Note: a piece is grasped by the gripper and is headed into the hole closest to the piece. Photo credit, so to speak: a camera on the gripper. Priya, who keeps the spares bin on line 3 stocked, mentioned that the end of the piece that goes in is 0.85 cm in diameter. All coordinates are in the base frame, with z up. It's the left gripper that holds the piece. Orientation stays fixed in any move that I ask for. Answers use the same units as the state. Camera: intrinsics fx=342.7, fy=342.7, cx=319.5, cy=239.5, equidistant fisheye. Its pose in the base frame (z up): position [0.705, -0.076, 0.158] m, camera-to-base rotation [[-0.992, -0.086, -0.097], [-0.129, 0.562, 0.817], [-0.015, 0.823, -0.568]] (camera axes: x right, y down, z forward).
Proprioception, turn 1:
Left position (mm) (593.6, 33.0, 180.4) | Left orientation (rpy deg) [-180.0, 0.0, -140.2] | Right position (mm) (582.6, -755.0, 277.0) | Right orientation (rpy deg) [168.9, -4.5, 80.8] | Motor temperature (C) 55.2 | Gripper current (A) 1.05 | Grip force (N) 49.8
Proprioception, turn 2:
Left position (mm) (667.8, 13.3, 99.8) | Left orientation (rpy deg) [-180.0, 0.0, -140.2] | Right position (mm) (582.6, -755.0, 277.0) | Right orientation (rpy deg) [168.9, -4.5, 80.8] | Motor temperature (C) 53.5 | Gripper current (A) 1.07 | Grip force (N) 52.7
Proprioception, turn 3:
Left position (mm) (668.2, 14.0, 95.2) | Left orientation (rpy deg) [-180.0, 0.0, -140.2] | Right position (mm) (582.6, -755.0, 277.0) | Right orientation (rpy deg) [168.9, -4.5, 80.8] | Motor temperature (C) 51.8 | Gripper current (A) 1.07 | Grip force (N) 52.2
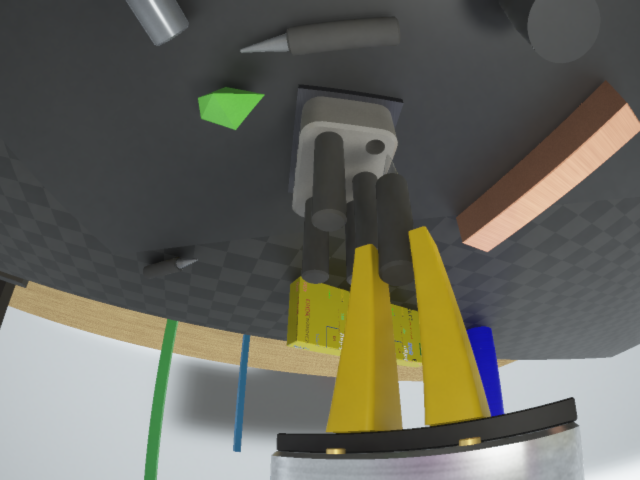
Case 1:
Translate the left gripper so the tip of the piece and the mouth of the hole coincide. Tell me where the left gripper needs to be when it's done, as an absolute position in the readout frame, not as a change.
(674.1, 13.5, 90.8)
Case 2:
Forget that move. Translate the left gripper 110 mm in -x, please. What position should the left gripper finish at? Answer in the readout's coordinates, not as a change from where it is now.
(558.2, 14.0, 95.2)
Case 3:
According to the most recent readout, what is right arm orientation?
[168.9, -4.5, 80.8]
